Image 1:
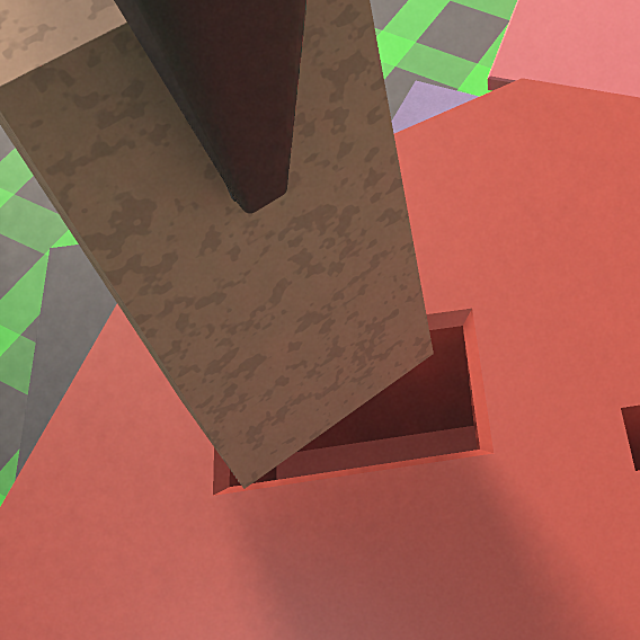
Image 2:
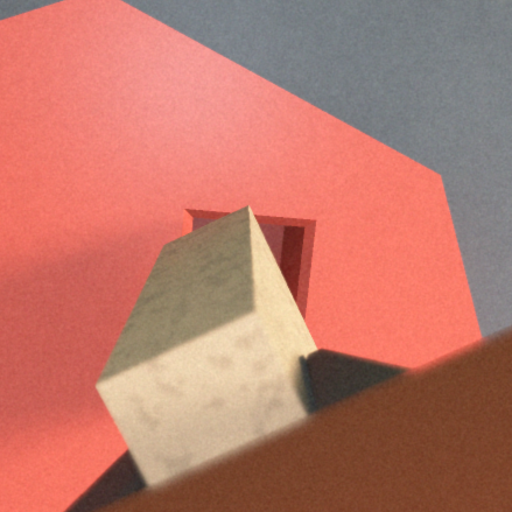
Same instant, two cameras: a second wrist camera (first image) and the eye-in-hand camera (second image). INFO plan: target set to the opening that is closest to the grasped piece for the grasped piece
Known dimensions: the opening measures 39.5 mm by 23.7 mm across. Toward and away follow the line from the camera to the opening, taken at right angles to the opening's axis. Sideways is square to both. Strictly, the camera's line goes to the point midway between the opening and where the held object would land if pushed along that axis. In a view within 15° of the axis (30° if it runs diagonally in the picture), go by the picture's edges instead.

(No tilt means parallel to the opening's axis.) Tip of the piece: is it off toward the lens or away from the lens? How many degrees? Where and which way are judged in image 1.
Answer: Away from the lens, 3°
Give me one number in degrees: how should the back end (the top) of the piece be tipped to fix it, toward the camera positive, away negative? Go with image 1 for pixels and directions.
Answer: -3°
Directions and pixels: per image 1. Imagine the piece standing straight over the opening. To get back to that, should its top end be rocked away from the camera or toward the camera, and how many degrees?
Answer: Away from the camera, 3 degrees.
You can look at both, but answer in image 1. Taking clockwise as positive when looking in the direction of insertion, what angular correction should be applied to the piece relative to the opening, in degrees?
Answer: 31°
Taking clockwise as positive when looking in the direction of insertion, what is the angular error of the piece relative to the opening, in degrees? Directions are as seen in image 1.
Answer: -31°
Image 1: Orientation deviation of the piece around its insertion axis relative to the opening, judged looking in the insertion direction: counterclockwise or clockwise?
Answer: counterclockwise
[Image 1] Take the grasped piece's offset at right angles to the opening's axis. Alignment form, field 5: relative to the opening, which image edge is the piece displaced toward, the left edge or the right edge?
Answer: Left edge
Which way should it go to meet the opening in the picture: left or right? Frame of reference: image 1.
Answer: Right
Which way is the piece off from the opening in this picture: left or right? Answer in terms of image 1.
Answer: left
